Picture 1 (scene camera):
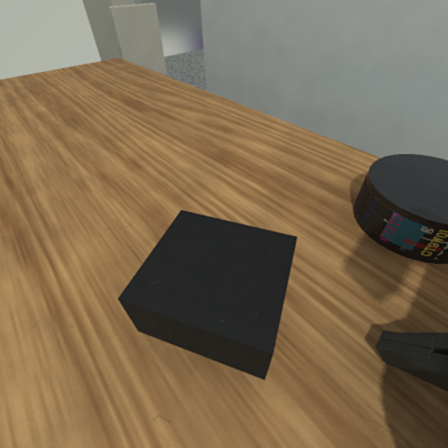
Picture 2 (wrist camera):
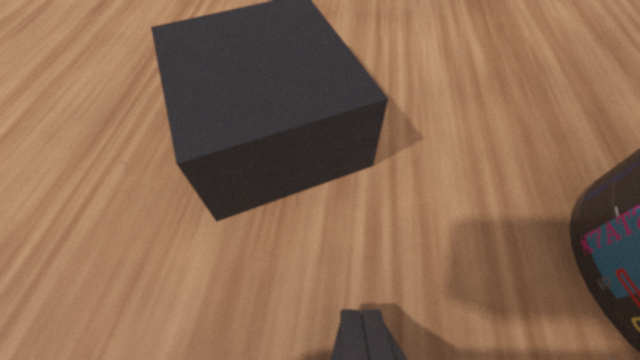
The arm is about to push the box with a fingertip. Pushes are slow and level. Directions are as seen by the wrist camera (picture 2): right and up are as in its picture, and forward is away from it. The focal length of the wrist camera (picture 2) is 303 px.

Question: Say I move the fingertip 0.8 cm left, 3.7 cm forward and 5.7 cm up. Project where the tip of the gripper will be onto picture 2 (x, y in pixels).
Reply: (329, 144)

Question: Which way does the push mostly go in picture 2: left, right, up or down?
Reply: up

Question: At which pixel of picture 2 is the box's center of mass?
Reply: (264, 98)

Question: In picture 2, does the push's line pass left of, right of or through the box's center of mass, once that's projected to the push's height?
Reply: Right of it

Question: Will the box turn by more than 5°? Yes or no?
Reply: Yes

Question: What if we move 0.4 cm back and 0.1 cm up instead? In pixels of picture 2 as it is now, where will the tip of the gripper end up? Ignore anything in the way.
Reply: (362, 332)

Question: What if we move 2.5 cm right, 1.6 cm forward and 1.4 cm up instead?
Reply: (426, 261)

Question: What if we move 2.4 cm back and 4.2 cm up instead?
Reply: (375, 180)

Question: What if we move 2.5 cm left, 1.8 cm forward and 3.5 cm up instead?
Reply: (280, 201)
